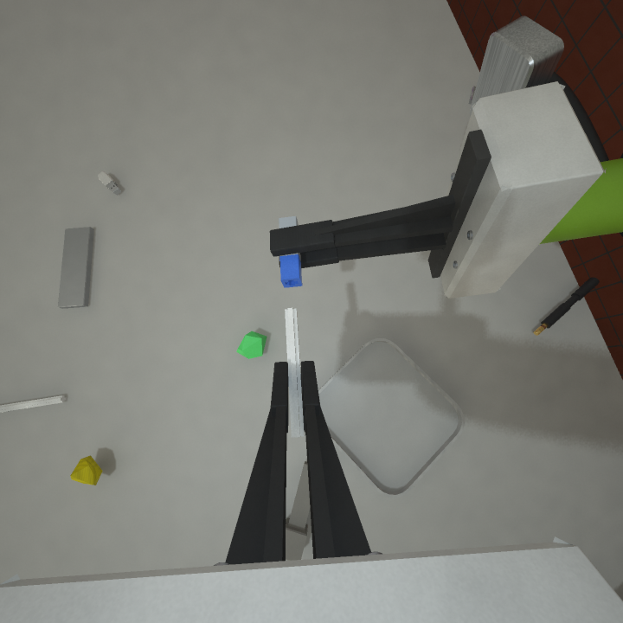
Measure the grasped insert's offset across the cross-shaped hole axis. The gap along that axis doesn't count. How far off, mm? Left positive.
1 mm
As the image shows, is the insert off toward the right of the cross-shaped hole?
No
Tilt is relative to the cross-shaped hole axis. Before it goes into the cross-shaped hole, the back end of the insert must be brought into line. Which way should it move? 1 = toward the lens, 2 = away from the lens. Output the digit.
1
